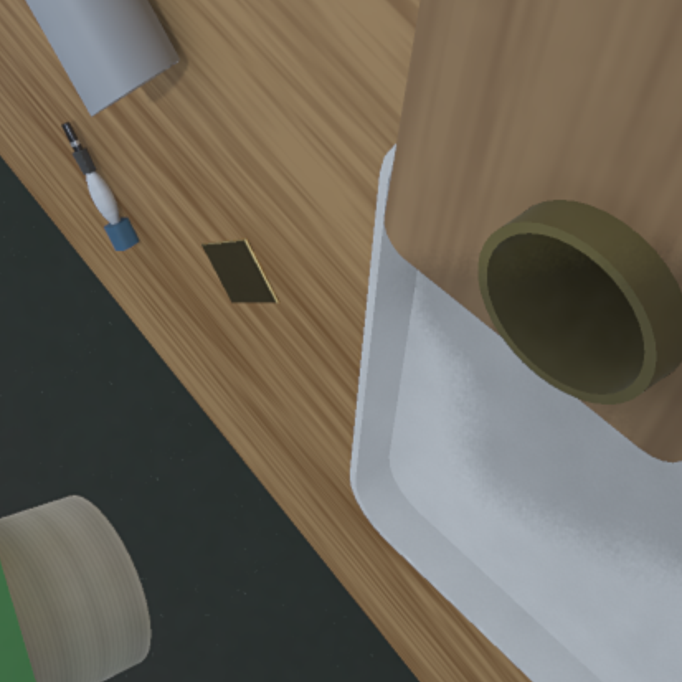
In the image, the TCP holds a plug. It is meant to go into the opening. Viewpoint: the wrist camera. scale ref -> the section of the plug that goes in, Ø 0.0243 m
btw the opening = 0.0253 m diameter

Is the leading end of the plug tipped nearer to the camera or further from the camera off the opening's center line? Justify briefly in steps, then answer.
If it were straight, the plug would be seen about 81° from end-on
It's seen about 69° from end-on
Its back end leans 81 - 69 = 12° nearer to the camera, so its leading end points further from the camera
Answer: further
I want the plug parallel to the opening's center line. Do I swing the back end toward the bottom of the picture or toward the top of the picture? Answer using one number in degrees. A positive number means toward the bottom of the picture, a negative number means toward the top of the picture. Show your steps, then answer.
Leading end at x=102, y=579
10 mm back along its center line: x=33, y=607
If it were straight, that would be at x=38, y=622
The difference has a component of 14.8 px toward the top of the picture
At about 7.94 px/mm, that's 14.8 / 7.94 = 1.9 mm
Its back end leans asin(1.9 / 10) = 11° that way, so its leading end points toward the bottom of the picture
Answer: +11
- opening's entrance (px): x=560, y=315
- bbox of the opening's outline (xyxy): [487, 233, 644, 394]
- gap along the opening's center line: 71.5 mm
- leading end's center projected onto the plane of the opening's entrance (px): x=530, y=287
